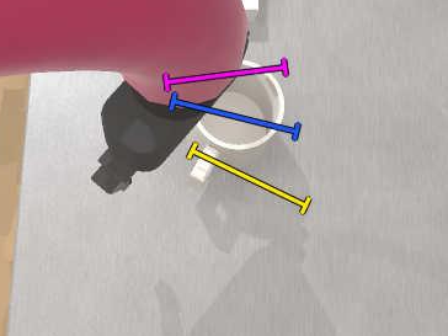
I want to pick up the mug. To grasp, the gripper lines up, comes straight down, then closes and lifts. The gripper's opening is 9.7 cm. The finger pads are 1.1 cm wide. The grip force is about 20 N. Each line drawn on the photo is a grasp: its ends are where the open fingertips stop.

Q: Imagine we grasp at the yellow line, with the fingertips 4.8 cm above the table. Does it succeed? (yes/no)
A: yes
